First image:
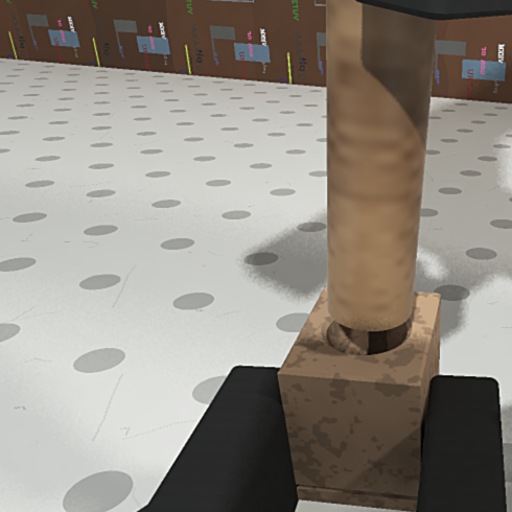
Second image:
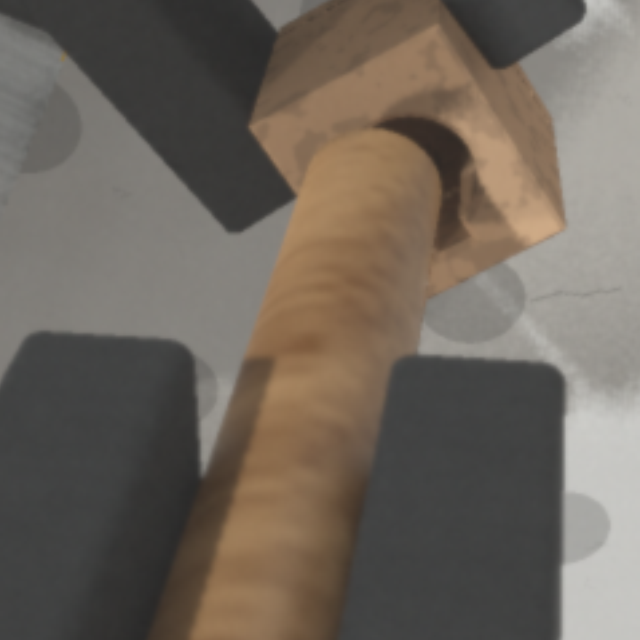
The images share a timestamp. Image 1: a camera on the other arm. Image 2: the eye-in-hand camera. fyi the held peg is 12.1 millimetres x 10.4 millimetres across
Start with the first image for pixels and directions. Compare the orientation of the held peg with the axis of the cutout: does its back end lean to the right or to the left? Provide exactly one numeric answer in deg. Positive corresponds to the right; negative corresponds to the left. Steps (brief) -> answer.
Tip at (370, 306)
30 mm back along its center line: (380, 48)
If it were straight, that would be at (355, 46)
The difference has a component of 25.1 px to the right
At about 10.41 px/mm, that's 25.1 / 10.41 = 2.4 mm
Its back end leans asin(2.4 / 30) = 5° that way, so its tip points to the left
=> 5

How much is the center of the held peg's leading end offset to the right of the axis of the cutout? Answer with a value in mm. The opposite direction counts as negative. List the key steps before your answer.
Tip at (370, 306), cutout at (367, 327)
Gap along the axis ≈ 5.4 mm
Pushed straight in, it lands at (372, 341)
Its miss has a component of 4.3 px to the right
Scale that way ≈ 7.72 px/mm
Offset = 4.3 / 7.72 = 0.6 mm
=> 0.6

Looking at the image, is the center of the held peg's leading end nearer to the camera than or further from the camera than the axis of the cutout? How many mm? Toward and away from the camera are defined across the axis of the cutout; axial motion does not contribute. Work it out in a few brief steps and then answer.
The first image: tip at (370, 306), cutout at (367, 327)
The second image: tip at (373, 189), cutout at (410, 181)
Let g be the gap along the axis, d the offset away from the first image's camera, and s the offset to the right in the first image
s ≈ 0.6 mm
In the first image it looks 2.6 mm out along the axis: 0.82 g + 0.57 d = 2.6
In the second image it looks -2.8 mm across the axis (right is positive): 0.75 d - 0.66 s = -2.8
Solving: g = 5.4 mm, d = -3.2 mm
=> nearer, 3.2 mm
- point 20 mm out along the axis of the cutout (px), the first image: (358, 185)
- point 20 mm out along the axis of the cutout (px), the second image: (401, 308)
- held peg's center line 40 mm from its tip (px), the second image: (282, 547)
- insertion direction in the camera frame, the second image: [-0.02, -0.42, 0.91]
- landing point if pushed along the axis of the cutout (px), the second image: (376, 159)

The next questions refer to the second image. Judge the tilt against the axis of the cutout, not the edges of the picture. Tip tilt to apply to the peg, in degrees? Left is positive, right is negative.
+4°

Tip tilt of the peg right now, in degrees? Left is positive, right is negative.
-4°

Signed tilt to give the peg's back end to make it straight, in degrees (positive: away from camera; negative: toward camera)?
-3°

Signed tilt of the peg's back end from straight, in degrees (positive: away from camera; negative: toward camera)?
+3°
